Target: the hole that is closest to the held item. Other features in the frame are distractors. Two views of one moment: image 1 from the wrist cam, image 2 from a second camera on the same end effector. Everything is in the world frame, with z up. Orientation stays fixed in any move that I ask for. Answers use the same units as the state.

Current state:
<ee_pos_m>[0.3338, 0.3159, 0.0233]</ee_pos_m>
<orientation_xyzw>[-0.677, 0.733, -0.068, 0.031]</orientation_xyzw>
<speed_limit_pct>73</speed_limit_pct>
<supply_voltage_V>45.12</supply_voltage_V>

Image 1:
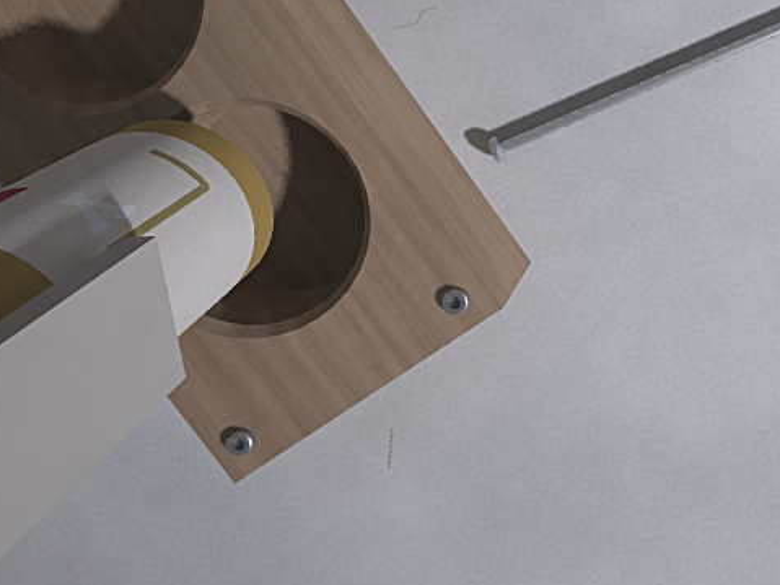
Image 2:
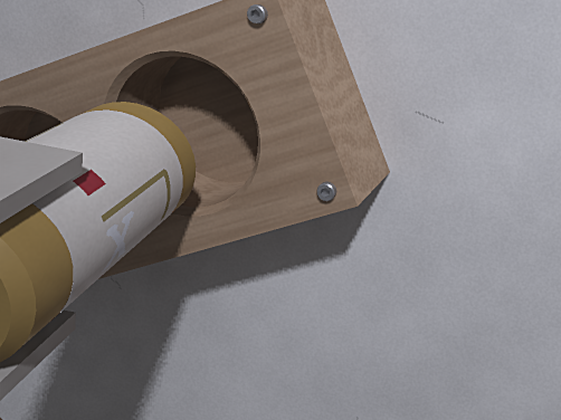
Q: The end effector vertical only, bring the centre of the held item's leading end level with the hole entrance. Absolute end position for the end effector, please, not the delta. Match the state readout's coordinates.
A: [0.3338, 0.3159, 0.0171]
